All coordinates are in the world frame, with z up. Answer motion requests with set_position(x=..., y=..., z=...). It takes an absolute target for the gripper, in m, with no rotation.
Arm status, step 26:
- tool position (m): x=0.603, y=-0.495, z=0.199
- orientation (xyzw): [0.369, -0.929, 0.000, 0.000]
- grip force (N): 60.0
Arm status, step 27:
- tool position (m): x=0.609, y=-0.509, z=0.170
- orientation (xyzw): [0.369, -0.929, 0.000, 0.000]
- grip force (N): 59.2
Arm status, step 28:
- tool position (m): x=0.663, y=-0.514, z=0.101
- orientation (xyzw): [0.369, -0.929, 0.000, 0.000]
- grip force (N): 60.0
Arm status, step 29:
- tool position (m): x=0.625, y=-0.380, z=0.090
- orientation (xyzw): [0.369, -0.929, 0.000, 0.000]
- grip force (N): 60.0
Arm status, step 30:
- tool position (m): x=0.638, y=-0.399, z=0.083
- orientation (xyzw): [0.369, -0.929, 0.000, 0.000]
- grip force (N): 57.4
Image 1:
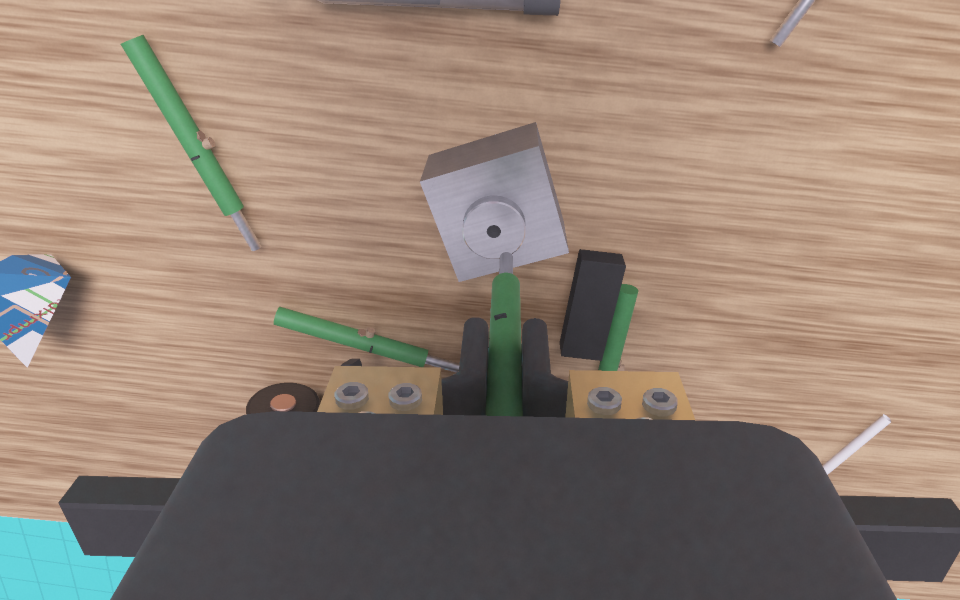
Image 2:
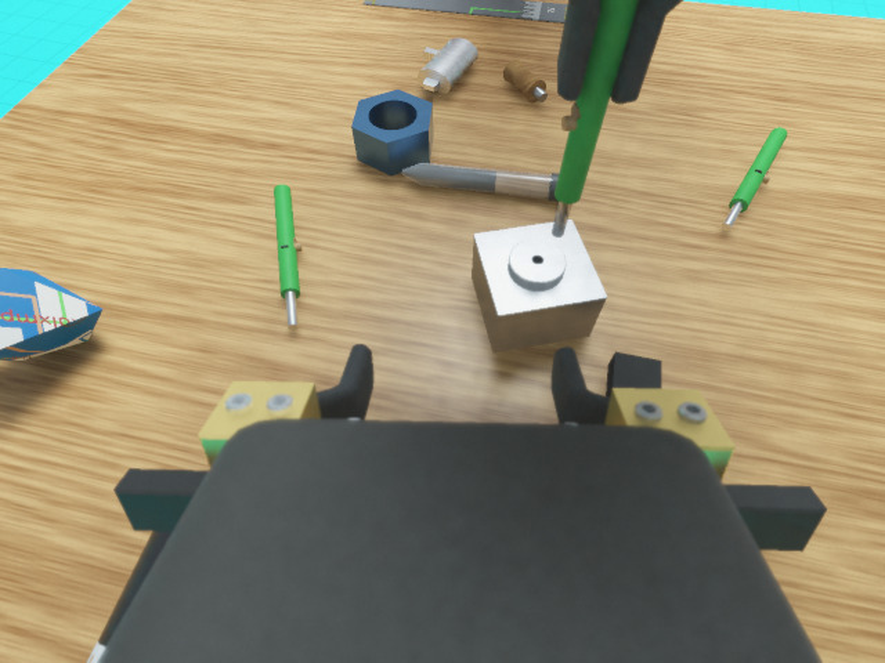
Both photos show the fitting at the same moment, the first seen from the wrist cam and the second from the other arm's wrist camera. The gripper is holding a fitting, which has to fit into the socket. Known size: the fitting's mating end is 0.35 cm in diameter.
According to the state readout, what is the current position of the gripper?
x=0.638, y=-0.399, z=0.083
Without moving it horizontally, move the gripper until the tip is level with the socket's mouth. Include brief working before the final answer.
Now at x=0.638, y=-0.399, z=0.083
Move by x=0.000, y=0.000, z=-0.013
x: 0.638 + 0.000 = 0.638
y: -0.399 + 0.000 = -0.399
z: 0.083 - 0.013 = 0.070
Answer: set_position(x=0.638, y=-0.399, z=0.070)
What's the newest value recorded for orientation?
[0.369, -0.929, 0.000, 0.000]
